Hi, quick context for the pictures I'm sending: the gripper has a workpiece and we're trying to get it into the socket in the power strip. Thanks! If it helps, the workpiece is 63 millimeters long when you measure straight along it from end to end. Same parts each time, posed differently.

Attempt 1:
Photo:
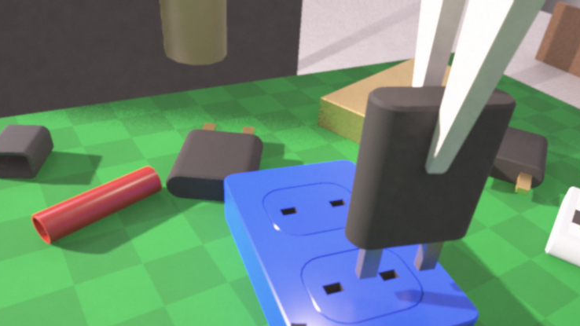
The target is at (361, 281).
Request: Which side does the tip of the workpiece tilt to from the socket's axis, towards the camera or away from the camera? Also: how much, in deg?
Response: 1° towards
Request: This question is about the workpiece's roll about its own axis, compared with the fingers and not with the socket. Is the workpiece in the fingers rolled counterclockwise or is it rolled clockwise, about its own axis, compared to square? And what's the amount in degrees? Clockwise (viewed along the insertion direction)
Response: 9° counterclockwise
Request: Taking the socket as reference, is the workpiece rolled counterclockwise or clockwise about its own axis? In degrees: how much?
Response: 6° clockwise
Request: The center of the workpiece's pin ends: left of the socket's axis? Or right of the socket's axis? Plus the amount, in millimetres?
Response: 10.2 mm right
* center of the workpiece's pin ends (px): (395, 271)
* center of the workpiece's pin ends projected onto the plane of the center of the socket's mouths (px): (391, 284)

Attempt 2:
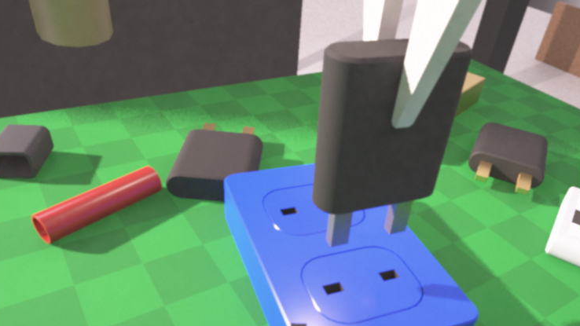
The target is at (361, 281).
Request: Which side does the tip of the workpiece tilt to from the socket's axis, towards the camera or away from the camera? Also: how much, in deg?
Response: 0°
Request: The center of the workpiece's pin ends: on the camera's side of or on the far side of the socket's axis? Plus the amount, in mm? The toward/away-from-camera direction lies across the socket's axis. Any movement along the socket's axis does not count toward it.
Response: 5.5 mm to the far side
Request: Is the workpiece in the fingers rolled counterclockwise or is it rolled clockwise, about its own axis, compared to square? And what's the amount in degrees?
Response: 0°
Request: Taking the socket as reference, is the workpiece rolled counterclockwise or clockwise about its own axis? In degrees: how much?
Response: 0°
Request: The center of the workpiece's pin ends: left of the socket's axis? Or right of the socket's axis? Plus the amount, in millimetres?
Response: 1.9 mm left
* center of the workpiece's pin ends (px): (366, 236)
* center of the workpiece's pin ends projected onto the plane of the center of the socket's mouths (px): (359, 269)

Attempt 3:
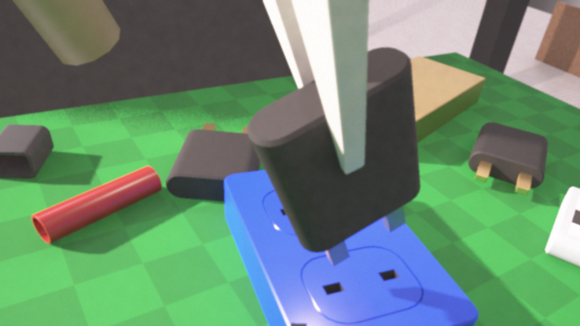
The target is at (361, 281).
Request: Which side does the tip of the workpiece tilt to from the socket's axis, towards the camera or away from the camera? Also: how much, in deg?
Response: 20° away
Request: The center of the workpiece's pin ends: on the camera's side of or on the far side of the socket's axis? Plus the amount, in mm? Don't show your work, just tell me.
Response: 3.3 mm to the far side
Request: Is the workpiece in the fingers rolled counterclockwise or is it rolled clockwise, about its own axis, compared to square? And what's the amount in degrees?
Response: 5° counterclockwise
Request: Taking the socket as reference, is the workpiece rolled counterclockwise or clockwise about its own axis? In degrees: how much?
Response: 5° counterclockwise
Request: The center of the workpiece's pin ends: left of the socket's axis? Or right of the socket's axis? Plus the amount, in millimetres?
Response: 1.2 mm left
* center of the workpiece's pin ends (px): (367, 241)
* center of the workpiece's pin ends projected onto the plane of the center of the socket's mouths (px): (359, 274)

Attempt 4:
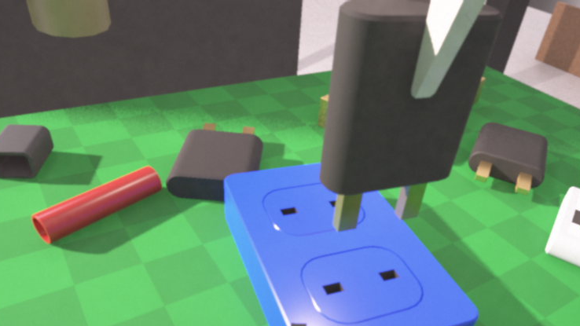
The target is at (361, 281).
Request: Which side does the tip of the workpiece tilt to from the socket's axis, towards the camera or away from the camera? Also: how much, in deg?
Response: 0°
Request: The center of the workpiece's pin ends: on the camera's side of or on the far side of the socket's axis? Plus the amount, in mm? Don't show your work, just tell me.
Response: 0.0 mm
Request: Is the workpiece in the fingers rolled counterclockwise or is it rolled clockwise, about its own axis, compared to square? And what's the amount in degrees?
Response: 0°
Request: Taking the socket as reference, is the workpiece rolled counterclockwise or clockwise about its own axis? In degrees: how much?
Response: 0°
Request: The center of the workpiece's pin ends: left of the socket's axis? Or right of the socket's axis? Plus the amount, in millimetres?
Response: 0.0 mm
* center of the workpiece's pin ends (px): (375, 221)
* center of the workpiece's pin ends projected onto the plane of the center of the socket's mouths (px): (361, 281)

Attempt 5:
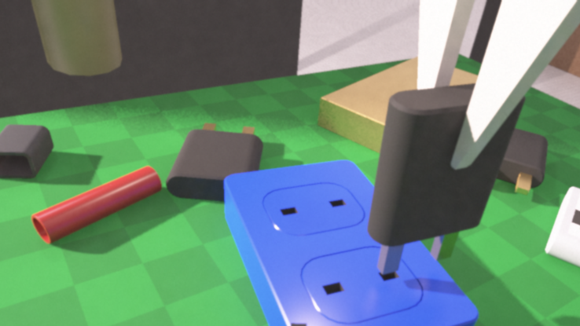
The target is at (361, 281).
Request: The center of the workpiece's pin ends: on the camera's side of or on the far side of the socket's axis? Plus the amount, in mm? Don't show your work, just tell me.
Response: 11.5 mm to the far side
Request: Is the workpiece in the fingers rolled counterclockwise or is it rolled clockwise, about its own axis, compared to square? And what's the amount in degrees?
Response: 4° clockwise
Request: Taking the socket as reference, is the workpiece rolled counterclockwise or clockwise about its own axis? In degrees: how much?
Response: 0°
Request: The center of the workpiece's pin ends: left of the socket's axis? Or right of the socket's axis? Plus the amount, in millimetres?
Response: 15.9 mm right
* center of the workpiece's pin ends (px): (414, 263)
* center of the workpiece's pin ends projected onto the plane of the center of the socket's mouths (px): (411, 272)

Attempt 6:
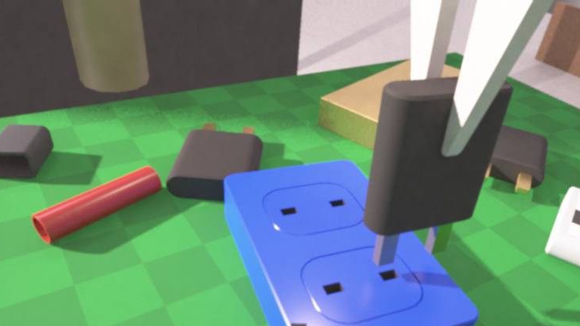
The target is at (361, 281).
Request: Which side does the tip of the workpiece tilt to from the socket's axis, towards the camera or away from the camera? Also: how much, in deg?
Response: 3° towards
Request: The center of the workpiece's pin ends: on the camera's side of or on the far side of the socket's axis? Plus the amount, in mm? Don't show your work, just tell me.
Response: 14.0 mm to the far side
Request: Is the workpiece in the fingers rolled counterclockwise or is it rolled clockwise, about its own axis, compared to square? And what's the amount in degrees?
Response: 0°
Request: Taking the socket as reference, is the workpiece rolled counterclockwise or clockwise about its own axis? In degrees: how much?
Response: 0°
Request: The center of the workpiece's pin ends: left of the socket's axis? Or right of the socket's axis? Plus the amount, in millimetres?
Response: 13.8 mm right
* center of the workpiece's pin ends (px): (409, 256)
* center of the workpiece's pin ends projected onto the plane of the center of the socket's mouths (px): (406, 266)

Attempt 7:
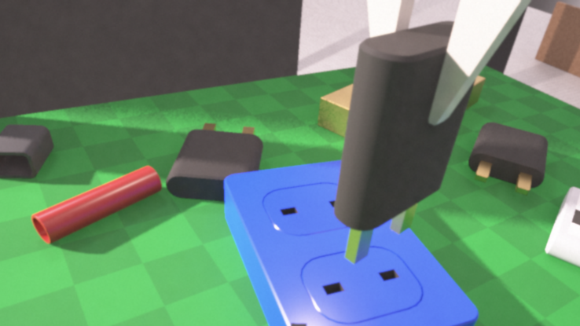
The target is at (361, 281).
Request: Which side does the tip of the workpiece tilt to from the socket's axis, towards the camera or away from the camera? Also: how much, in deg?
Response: 0°
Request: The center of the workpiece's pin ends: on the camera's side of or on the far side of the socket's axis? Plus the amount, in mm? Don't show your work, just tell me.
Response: 3.5 mm to the camera's side
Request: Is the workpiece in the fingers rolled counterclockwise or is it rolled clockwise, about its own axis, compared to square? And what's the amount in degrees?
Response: 1° clockwise
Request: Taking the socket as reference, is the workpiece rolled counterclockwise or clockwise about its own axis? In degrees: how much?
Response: 22° counterclockwise
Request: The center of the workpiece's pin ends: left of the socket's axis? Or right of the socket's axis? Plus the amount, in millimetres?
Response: 2.5 mm right
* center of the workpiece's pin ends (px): (378, 242)
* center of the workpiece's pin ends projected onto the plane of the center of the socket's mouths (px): (367, 290)

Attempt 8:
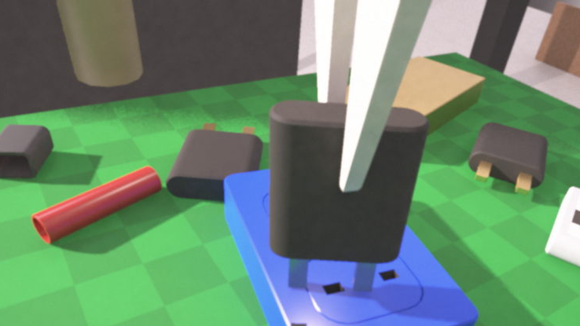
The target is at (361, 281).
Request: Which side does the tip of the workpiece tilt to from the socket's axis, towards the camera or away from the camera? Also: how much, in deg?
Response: 1° towards
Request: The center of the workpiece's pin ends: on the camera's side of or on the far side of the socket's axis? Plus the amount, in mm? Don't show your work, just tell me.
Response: 6.2 mm to the camera's side
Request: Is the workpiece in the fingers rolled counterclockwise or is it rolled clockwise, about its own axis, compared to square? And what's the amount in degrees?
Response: 17° clockwise
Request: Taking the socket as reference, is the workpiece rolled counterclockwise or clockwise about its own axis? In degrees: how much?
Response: 23° clockwise
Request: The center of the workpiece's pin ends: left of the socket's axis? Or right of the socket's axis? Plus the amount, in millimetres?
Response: 10.6 mm left
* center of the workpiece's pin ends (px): (329, 286)
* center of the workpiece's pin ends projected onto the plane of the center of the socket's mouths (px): (329, 287)
